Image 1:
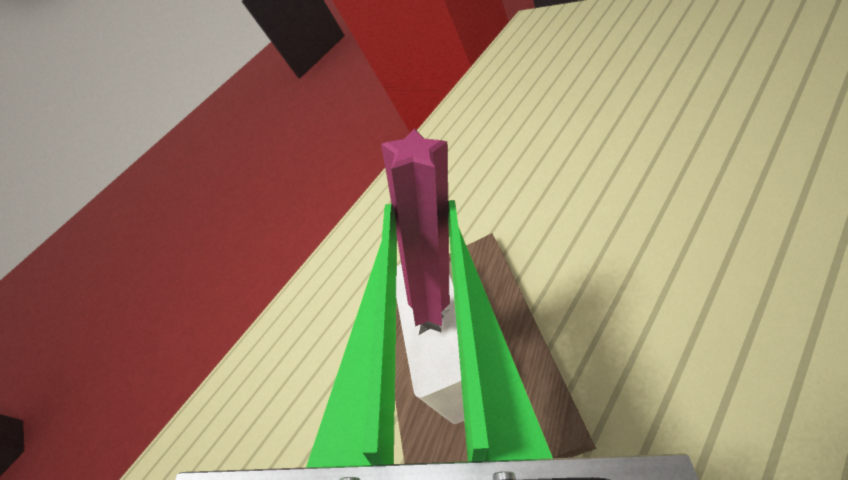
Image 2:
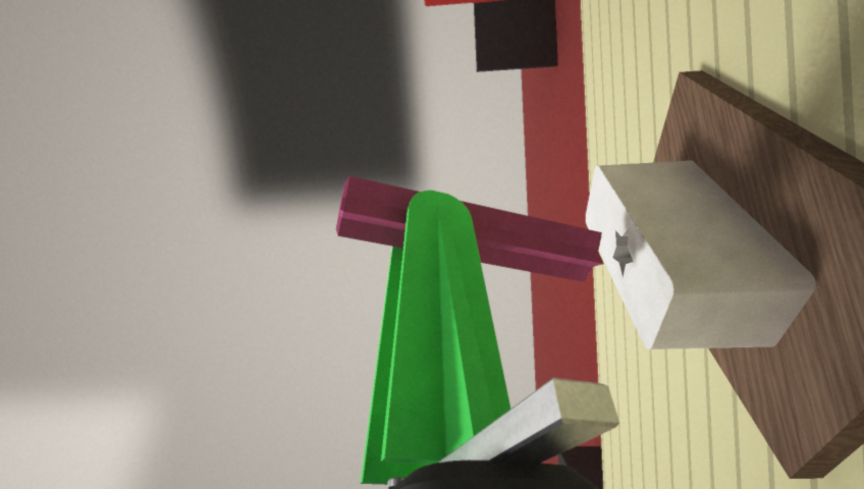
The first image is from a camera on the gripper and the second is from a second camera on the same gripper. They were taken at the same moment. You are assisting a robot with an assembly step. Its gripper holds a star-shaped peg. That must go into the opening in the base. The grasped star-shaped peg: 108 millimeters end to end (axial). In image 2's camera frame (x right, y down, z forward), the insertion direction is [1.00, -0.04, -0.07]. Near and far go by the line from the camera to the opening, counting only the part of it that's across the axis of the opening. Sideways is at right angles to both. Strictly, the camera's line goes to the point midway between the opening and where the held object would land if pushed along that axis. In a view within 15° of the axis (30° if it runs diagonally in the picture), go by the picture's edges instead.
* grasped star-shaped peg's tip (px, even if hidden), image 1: (428, 311)
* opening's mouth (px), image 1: (431, 318)
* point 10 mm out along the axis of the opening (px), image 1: (423, 310)
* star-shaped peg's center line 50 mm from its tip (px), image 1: (423, 253)
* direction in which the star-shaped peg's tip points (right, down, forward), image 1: [0.06, 0.65, 0.76]
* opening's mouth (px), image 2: (621, 251)
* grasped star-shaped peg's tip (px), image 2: (590, 255)
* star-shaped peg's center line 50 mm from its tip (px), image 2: (484, 233)
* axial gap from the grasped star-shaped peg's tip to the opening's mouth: 16.8 mm
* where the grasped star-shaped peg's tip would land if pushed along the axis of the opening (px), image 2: (630, 253)
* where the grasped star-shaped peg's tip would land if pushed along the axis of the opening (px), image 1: (441, 325)
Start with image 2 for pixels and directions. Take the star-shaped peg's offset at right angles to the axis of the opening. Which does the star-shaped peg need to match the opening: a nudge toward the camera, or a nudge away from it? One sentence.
It needs a nudge away from the camera.
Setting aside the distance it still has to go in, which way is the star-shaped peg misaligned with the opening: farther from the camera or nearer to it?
Nearer
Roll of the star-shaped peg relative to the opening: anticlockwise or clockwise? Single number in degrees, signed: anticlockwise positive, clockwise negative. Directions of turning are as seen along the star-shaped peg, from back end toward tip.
+4.5
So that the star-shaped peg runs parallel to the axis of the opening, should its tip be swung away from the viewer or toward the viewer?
toward
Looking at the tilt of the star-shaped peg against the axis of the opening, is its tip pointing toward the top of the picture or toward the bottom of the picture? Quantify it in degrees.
down, 12.2 degrees
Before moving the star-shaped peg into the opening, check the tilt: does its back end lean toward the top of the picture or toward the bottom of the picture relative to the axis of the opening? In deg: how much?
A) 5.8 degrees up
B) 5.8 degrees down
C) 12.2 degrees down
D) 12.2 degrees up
D
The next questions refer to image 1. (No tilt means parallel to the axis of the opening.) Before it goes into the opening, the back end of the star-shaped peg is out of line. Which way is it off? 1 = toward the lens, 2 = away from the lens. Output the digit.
1
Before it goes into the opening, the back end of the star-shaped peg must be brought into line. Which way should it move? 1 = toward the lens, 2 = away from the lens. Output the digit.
2
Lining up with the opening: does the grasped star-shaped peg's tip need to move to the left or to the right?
left
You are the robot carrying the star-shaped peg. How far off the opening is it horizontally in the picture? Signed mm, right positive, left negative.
+1.6 mm
